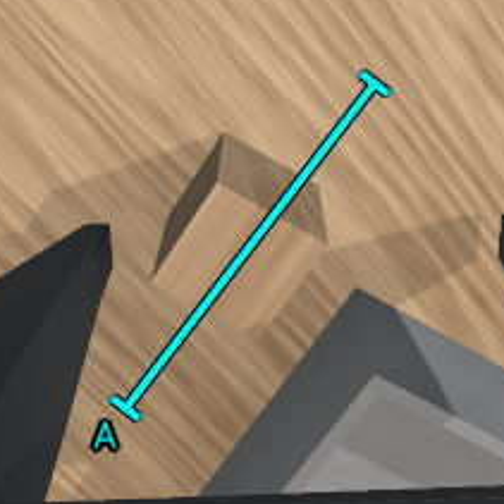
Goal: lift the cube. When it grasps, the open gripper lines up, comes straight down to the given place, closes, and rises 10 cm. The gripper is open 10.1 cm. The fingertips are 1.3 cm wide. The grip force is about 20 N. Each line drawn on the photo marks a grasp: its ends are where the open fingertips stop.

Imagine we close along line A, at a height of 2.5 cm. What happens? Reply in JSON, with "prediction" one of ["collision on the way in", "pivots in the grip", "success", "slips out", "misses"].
{"prediction": "success"}
